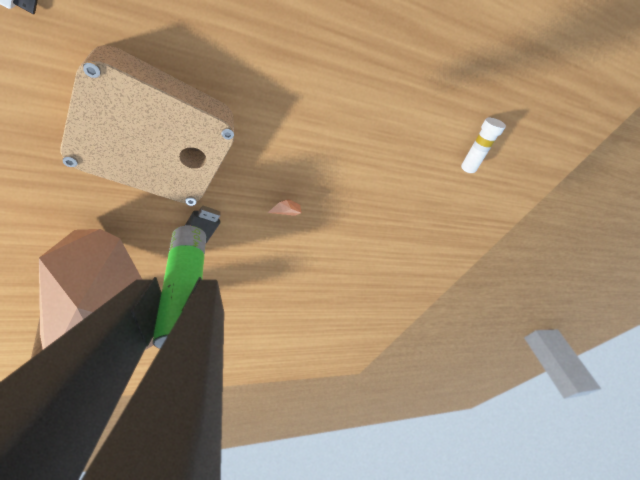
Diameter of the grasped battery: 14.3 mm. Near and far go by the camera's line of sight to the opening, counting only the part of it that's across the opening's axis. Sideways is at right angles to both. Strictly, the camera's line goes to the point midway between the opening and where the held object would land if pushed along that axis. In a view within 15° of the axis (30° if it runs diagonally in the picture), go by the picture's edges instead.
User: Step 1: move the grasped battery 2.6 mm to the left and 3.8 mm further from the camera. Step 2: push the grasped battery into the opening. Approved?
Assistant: No. Tilt the grasped battery's back end 2° nearer to the camera, pivoting on its tip. Then make that move, and guide it straight in.

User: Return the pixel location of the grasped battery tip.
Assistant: [189, 235]

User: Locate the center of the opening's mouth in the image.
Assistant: [192, 158]

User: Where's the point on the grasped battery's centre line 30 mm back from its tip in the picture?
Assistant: [181, 293]

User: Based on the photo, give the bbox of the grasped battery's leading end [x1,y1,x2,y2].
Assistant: [172, 224, 206, 245]

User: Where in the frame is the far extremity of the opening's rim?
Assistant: [191, 168]

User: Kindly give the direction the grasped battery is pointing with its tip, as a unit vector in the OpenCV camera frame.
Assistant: [-0.16, -0.75, 0.64]

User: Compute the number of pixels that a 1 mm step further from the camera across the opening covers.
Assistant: 1.4

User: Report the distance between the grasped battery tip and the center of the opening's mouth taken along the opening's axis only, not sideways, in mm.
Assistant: 65.4 mm

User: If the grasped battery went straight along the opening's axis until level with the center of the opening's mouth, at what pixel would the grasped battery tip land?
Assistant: [198, 153]

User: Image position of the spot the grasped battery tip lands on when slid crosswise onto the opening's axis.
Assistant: [182, 240]

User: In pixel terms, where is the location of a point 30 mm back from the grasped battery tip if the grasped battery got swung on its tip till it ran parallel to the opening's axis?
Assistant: [183, 291]
